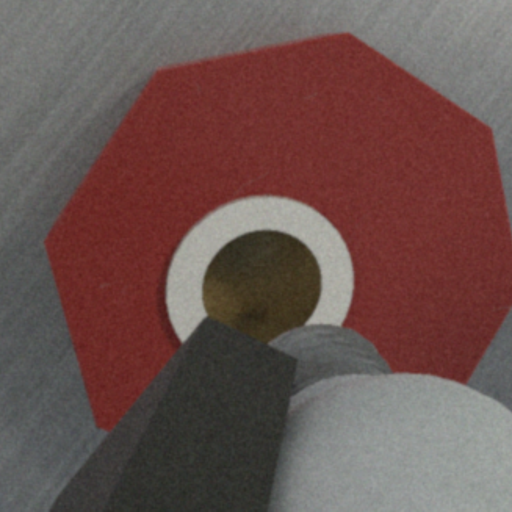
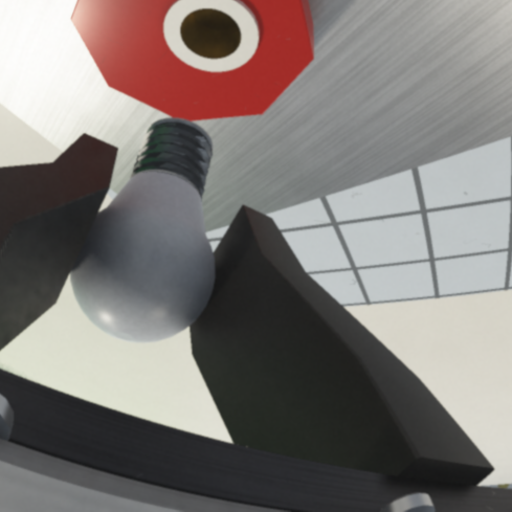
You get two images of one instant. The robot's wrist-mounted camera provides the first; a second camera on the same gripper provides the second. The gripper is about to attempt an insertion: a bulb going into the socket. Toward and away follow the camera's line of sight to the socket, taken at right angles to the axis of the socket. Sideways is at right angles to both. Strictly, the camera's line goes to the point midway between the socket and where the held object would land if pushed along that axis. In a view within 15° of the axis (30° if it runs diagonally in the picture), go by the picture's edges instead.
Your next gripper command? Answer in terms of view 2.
It's lined up and straight, so guide it straight in.
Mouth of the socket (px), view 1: (263, 287)
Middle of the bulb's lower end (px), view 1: (313, 394)
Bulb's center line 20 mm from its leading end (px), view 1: (362, 502)
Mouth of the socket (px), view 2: (210, 34)
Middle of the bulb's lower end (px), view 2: (179, 141)
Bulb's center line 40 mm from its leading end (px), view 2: (124, 331)
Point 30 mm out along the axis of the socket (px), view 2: (187, 115)
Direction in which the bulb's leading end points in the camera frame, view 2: [0.24, -0.80, 0.55]
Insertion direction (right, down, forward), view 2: [0.24, -0.80, 0.55]
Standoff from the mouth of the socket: 37.4 mm
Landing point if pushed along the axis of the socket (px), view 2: (209, 34)
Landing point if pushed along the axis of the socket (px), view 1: (264, 286)
